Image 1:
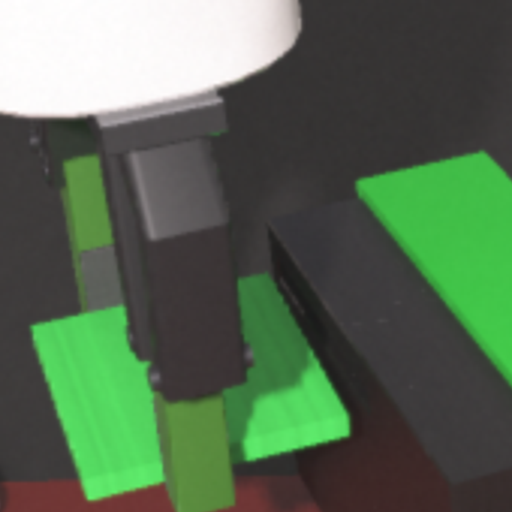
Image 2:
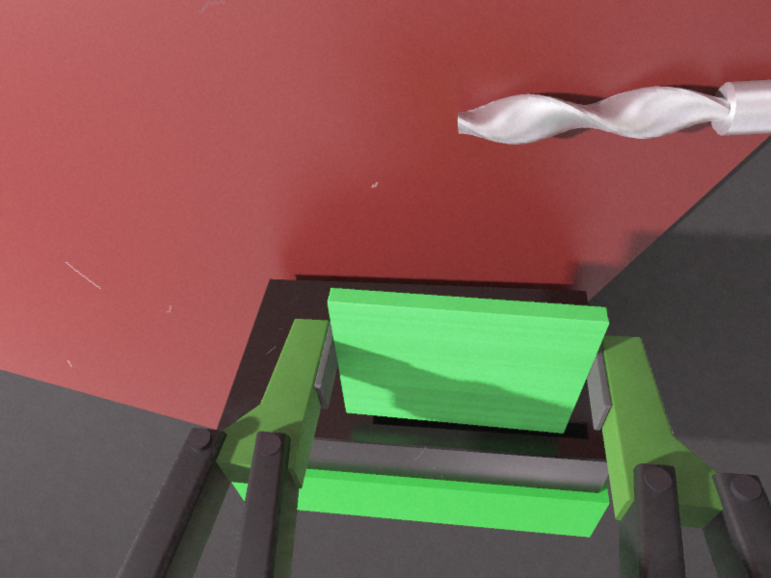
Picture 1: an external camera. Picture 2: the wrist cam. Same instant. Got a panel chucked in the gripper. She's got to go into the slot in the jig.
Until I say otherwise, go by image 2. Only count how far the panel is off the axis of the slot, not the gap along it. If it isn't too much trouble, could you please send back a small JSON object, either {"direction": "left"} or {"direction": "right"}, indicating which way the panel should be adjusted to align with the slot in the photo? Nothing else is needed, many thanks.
{"direction": "right"}

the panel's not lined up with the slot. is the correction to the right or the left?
to the right

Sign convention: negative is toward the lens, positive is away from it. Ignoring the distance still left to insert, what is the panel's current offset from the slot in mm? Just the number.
-1.5

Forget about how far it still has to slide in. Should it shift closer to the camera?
No

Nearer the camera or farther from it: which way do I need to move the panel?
Farther from it.

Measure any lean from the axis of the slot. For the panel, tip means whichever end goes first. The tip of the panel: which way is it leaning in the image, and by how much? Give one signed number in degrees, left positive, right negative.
2°
